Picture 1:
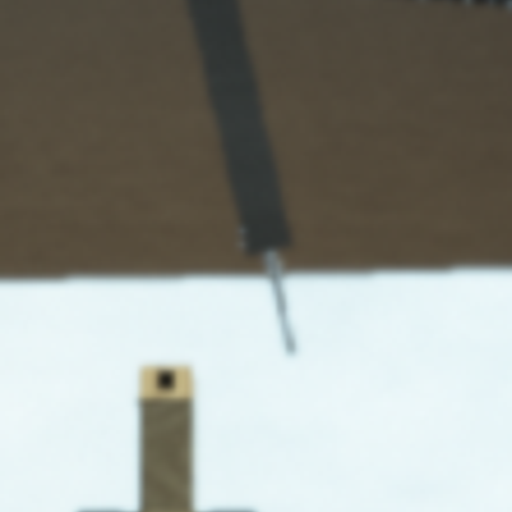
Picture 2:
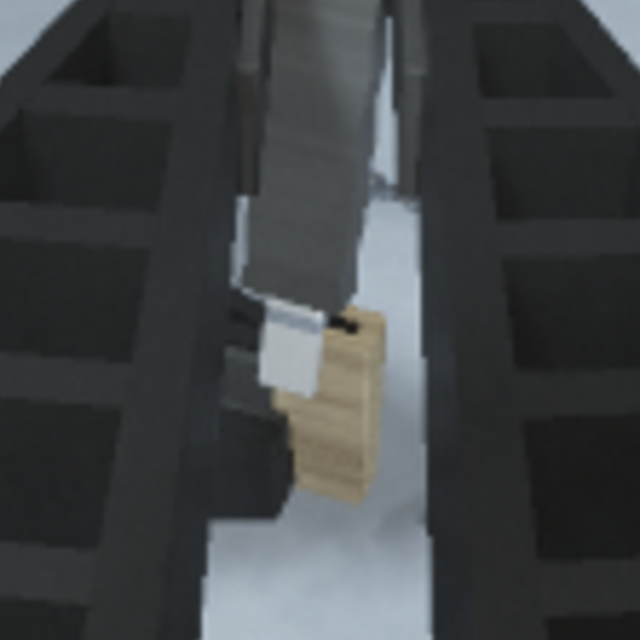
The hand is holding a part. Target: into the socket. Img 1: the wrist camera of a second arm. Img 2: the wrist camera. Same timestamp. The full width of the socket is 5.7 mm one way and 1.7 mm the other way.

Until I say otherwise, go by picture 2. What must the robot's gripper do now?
Swing the part's tail end 5° to the left and 12° toward the viewer, pivoting on its leading end. Move the part 3.6 mm to the right and 10.6 mm away from the viewer. Then guide it straight in.
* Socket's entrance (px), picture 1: [166, 380]
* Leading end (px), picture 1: [290, 347]
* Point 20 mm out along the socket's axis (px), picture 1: [166, 163]
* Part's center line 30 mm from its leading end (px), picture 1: [216, 21]
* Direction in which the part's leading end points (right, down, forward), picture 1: [0.23, 0.95, 0.19]
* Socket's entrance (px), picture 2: [330, 321]
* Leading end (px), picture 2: [286, 386]
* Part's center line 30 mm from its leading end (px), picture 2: [323, 74]
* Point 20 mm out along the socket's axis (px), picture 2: [335, 159]
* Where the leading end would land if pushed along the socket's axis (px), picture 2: [286, 409]
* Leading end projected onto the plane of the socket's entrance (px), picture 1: [289, 378]
